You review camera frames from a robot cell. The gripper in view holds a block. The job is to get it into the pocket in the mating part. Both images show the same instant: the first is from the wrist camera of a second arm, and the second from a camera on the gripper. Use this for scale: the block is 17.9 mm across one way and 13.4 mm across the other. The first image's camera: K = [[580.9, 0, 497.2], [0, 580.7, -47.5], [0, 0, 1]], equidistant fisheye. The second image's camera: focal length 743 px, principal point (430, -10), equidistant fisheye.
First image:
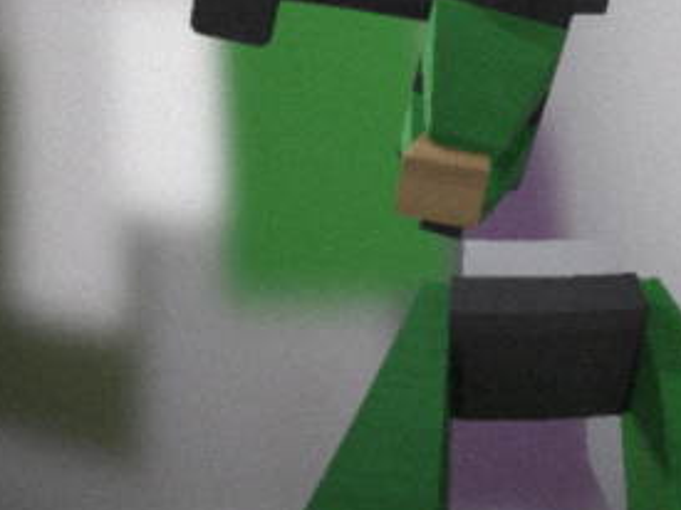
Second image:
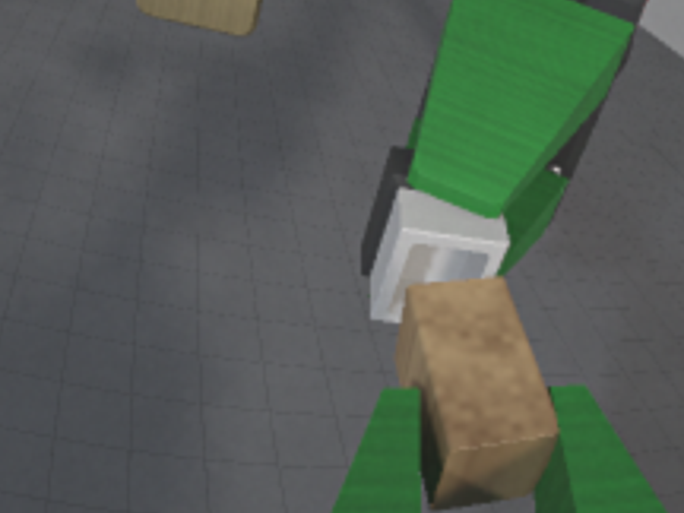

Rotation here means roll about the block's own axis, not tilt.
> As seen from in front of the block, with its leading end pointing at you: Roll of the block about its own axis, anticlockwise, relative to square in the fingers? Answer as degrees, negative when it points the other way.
6
